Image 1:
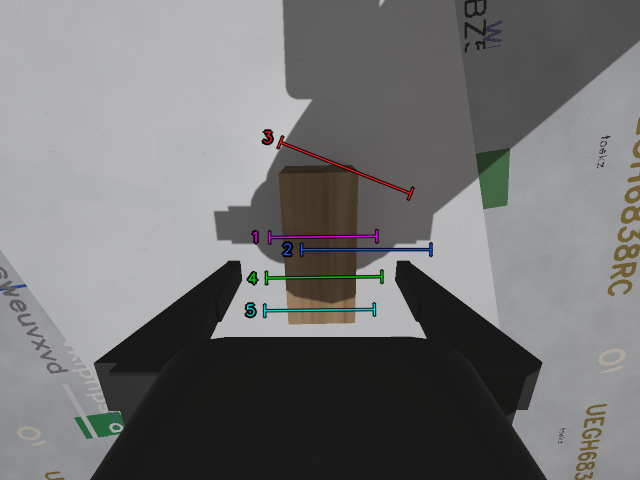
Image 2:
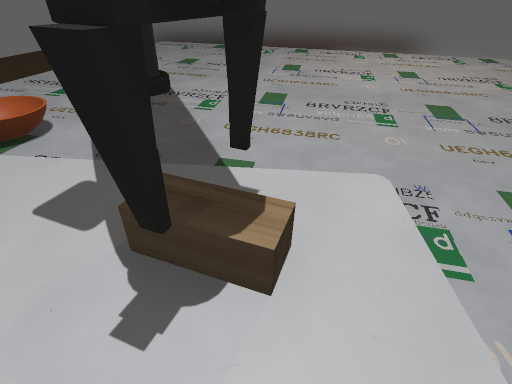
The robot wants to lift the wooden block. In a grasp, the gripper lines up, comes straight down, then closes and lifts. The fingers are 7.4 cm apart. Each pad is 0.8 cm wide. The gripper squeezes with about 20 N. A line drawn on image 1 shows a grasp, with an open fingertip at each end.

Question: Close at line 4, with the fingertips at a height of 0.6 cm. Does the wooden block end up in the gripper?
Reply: Yes
